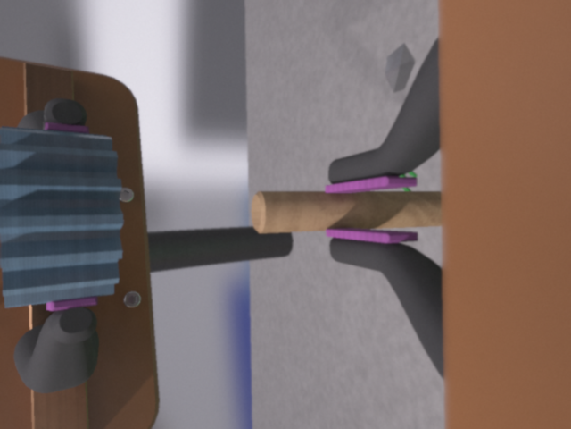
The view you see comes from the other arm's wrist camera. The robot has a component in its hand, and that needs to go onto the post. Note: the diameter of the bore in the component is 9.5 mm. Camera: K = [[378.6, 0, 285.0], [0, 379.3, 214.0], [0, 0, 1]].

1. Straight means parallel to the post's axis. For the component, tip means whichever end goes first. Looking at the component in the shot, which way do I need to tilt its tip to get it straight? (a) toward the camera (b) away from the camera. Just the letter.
a
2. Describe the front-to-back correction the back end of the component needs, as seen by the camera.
Leaning away from the camera
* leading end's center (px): [106, 215]
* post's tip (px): [255, 212]
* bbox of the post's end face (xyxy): [251, 194, 261, 229]
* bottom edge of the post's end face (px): [256, 229]
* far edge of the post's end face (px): [251, 212]
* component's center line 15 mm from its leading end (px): [8, 217]
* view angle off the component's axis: 81°
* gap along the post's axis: 29 mm
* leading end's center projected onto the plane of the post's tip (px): [255, 212]
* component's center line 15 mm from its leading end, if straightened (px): [12, 217]
